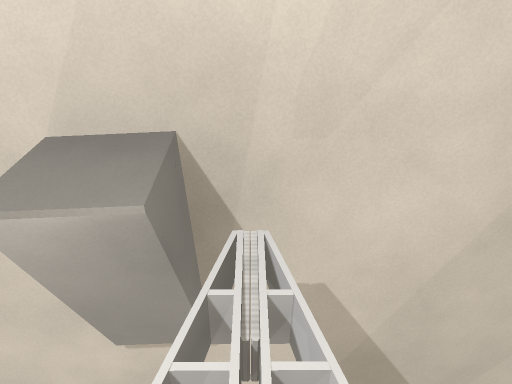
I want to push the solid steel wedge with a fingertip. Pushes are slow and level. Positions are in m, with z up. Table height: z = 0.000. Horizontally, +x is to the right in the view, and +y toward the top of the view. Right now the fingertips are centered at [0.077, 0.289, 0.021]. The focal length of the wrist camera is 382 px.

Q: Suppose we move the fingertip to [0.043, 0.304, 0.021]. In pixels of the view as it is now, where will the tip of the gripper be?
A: [124, 208]

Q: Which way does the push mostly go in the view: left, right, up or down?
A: left

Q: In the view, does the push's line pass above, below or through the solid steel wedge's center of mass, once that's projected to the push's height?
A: Above it

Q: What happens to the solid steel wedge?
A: It slides, and turns counterclockwise by about 25° (seen from above).
